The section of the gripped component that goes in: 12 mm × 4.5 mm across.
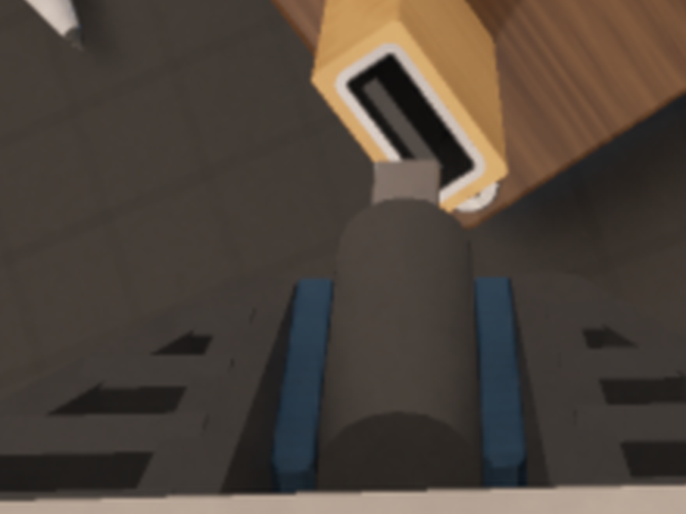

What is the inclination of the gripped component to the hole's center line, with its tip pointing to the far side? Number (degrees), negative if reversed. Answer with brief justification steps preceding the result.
If it were straight, the gripped component would be seen about 24° from end-on
It's seen about 24° from end-on
Its tail end leans 24 - 24 = 0°
Final answer: 0
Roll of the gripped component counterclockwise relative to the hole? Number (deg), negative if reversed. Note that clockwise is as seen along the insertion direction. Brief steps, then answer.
Across its tip, its midline runs from (377, 237) to (440, 236)
Matched to the hole, that would run from (383, 253) to (434, 220)
So it's rolled about 34° clockwise
Final answer: -34
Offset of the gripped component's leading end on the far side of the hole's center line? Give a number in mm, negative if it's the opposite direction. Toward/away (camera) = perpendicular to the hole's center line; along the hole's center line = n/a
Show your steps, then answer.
Tip at (408, 237), hole at (411, 125)
Gap along the axis ≈ 23.4 mm
Pushed straight in, it lands at (411, 125)
Its miss has a component of 0.3 px to the near side
Scale that way ≈ 11.24 px/mm
Offset = 0.3 / 11.24 = 0.0 mm
Final answer: 0.0
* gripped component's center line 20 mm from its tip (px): (405, 366)
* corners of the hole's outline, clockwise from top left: (342, 82), (391, 49), (478, 166), (430, 198)
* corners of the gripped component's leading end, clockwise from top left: (374, 159), (438, 159), (441, 311), (380, 312)
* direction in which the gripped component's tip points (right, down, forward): [-0.10, -0.46, 0.88]
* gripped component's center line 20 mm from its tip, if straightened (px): (405, 366)
